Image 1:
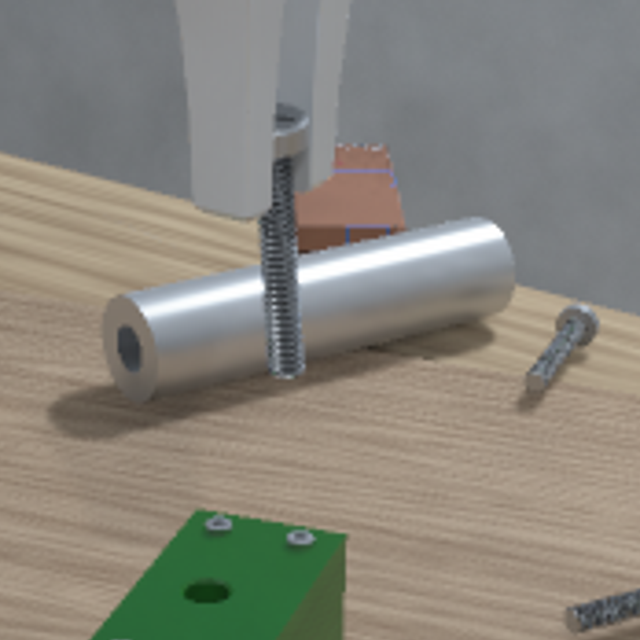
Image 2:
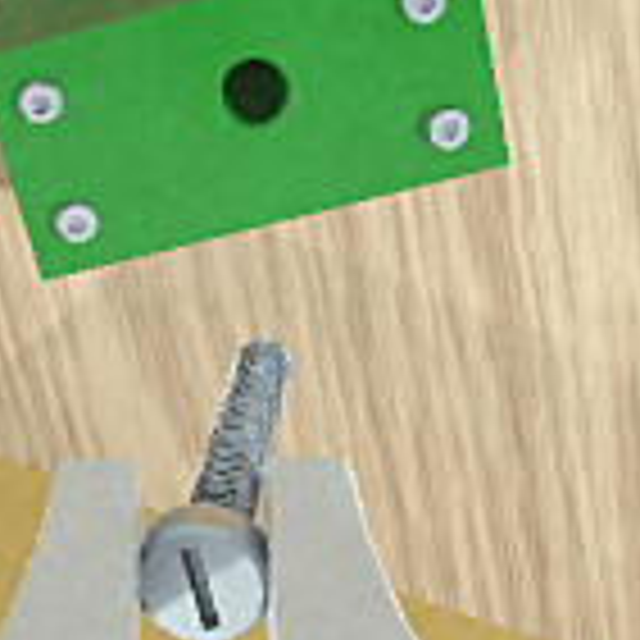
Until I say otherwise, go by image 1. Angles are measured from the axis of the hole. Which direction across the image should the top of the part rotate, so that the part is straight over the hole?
Right
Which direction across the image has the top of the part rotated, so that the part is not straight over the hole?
Left
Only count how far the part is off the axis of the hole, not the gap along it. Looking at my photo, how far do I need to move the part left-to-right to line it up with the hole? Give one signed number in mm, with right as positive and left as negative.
-10.4 mm
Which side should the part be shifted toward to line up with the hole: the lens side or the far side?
the far side
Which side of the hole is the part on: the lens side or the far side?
the lens side
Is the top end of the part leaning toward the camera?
Yes
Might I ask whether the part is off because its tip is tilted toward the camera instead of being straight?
No
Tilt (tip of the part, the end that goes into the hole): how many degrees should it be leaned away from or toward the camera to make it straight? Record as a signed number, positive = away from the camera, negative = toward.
-7°
